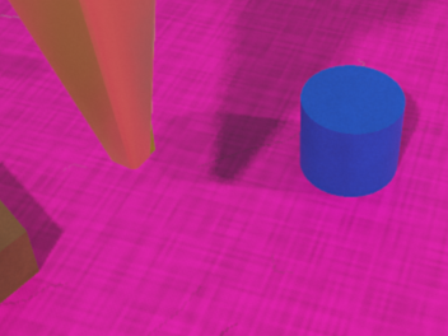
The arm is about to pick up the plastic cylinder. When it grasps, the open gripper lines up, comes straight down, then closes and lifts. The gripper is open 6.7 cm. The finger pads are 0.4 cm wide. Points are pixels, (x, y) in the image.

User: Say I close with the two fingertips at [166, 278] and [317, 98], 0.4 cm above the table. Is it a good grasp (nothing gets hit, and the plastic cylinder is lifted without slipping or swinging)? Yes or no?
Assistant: No
